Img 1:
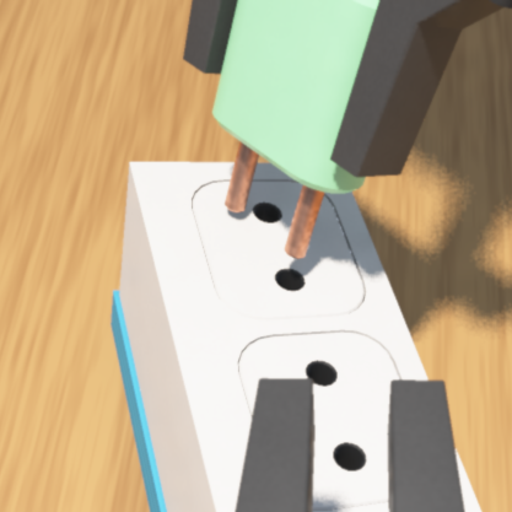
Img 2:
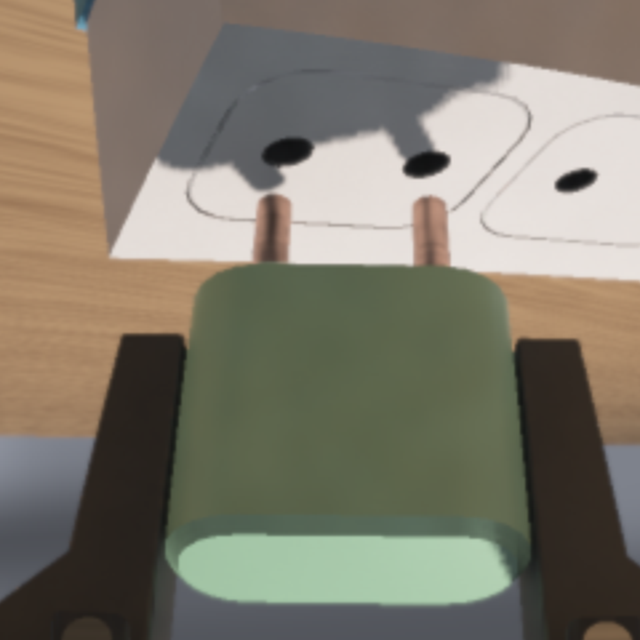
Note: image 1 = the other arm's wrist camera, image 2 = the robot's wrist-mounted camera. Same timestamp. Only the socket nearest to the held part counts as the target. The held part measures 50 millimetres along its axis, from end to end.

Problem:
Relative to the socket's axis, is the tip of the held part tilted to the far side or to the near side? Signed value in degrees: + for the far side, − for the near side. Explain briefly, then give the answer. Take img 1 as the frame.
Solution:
If it were straight, the held part would be seen about 47° from end-on
It's seen about 67° from end-on
Its back end leans 67 - 47 = 20° to the far side, so its tip points to the near side
So: -20

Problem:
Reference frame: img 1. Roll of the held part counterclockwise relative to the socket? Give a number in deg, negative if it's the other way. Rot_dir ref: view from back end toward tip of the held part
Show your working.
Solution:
Across its tip, its midline runs from [227, 203] to [300, 259]
Matched to the socket, that would run from [246, 204] to [281, 259]
So it's rolled about 23° counterclockwise
So: 23

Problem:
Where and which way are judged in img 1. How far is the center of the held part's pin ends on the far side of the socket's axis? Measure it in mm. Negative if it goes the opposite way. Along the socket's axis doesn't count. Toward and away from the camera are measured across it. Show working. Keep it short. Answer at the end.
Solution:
Img 1: tip at [263, 231], socket at [278, 245]
Img 2: tip at [351, 203], socket at [359, 158]
Let g be the gap along the axis, d the offset away from img 1's camera, and s the offset to the right in img 1
s ≈ -3.6 mm
In img 1 it looks 1.9 mm out along the axis: 0.73 g + 0.68 d + 0.01 s = 1.9
In img 2 it looks 5.3 mm out along the axis: 0.85 g - 0.44 d - 0.3 s = 5.3
Solving: g = 4.1 mm, d = -1.6 mm
So: -1.6

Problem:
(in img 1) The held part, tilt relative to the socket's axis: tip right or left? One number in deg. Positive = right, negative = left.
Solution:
-2

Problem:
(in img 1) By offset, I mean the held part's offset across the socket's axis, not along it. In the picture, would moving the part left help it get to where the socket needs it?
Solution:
No
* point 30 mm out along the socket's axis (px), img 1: [308, 126]
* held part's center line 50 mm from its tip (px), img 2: [347, 567]
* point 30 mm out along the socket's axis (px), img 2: [411, 382]
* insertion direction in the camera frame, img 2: [-0.20, -0.92, 0.33]
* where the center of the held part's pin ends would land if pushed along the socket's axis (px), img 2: [345, 176]
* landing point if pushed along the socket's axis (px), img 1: [259, 245]
